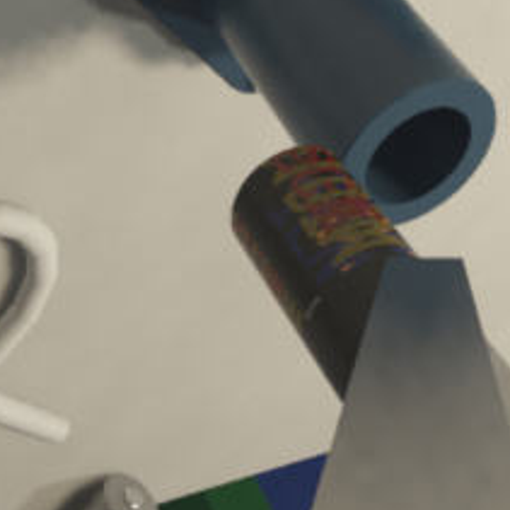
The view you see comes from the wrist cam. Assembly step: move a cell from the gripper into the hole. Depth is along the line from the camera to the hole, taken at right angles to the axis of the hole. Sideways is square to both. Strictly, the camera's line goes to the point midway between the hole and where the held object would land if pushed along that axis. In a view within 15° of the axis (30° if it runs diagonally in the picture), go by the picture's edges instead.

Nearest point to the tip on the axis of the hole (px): [427, 166]
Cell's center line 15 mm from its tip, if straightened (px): [335, 273]
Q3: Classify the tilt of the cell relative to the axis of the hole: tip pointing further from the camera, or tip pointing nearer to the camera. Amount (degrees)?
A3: 7.3 degrees further
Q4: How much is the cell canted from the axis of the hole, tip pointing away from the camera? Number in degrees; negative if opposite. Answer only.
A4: 7.3
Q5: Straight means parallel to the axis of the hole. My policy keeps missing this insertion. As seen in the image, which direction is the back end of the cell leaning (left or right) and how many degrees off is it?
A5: Right, 3.2 degrees
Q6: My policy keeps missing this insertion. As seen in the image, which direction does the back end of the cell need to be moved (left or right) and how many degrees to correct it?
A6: Left, 3.2 degrees
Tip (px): [288, 198]
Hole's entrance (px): [419, 156]
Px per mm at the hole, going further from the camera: 3.8
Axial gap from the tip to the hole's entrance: 2.4 mm
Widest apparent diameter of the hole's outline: 124 px
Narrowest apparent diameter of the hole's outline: 72 px
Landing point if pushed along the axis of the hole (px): [281, 187]
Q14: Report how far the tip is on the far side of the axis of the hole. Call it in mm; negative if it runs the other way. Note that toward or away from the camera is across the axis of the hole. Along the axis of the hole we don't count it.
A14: -14.8
